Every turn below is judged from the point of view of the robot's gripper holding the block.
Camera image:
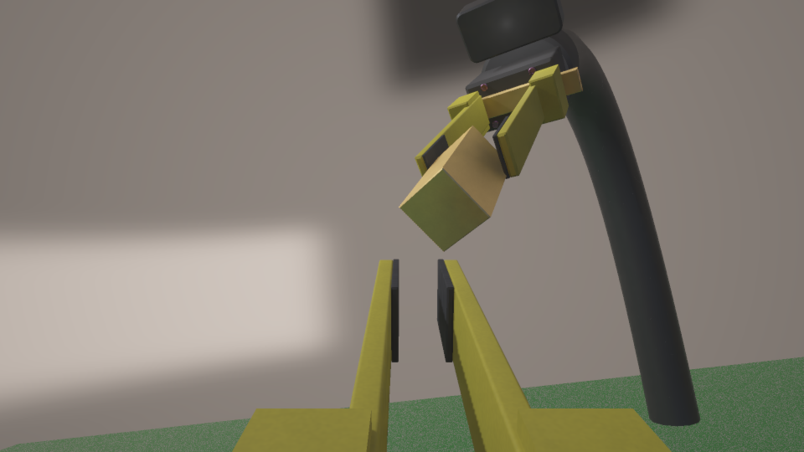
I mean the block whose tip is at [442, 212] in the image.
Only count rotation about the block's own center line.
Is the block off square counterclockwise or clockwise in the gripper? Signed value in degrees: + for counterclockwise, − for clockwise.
-25.6
